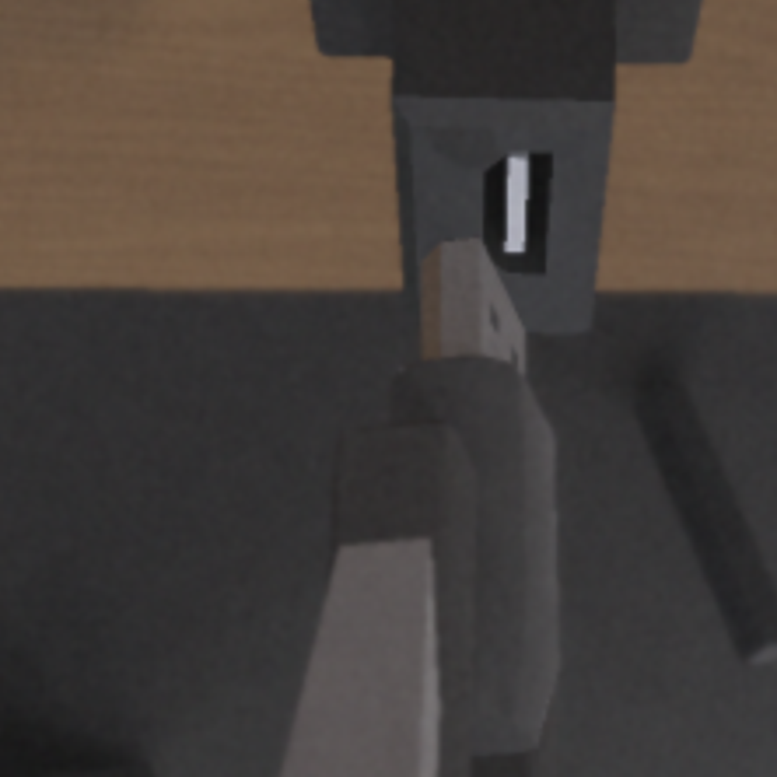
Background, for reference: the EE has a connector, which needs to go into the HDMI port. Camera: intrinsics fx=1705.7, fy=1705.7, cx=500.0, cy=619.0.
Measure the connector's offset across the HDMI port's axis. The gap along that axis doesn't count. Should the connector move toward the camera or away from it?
away
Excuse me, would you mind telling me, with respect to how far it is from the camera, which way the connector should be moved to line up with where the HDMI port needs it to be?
Farther from the camera
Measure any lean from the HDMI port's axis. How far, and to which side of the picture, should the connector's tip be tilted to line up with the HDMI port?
1.9° to the right
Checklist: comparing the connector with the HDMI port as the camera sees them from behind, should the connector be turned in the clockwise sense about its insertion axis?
Yes
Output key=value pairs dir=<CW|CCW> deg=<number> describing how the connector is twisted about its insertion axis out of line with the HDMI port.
dir=CCW deg=13.7
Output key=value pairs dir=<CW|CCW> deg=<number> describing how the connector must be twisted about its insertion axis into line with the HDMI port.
dir=CW deg=13.7
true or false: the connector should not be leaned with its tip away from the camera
false
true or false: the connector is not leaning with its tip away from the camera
true
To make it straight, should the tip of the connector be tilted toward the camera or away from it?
The tip should be tilted 7.5° away from the camera.
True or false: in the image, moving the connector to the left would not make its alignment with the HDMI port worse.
False
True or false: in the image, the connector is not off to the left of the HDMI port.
False
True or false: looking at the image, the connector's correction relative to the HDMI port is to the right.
True
